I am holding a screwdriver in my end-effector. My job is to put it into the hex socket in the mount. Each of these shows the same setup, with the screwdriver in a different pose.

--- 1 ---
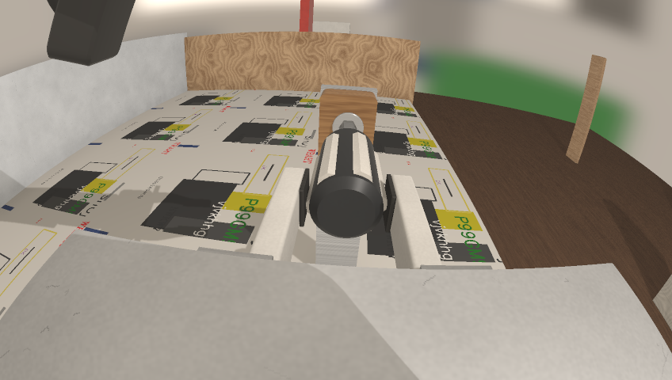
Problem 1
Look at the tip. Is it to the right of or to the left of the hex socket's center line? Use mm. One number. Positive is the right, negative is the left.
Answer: 0
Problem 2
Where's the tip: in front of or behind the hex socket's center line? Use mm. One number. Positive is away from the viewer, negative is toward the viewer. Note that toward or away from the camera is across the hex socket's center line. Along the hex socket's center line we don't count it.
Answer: 0
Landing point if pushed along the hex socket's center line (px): (347, 128)
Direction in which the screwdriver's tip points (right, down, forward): [0.04, -0.51, 0.86]

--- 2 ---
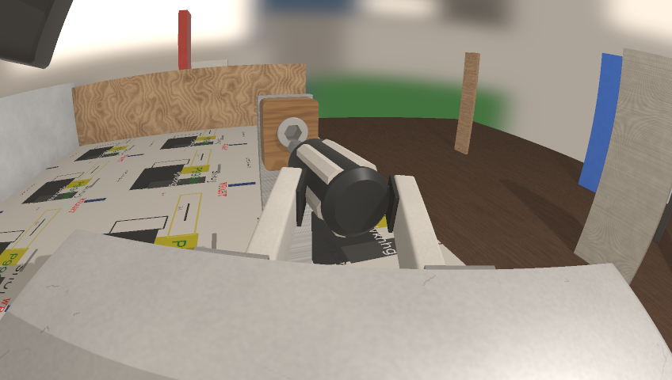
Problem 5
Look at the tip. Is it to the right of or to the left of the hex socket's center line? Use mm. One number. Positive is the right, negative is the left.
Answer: 0
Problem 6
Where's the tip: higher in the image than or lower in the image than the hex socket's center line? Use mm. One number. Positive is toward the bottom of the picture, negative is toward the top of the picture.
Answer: 8
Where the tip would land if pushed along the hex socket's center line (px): (293, 145)
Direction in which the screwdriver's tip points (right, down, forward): [-0.38, -0.36, 0.85]

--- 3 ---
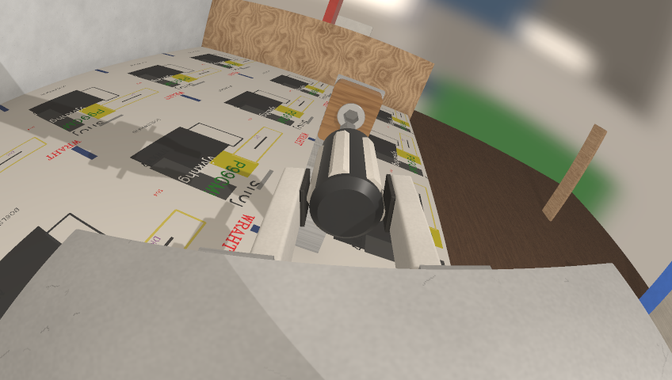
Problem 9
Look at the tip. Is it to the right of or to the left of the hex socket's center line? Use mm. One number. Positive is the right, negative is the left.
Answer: 0
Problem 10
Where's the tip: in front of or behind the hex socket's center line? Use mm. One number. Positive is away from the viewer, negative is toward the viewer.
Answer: 0
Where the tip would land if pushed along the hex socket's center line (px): (350, 117)
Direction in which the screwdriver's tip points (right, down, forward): [0.04, -0.51, 0.86]
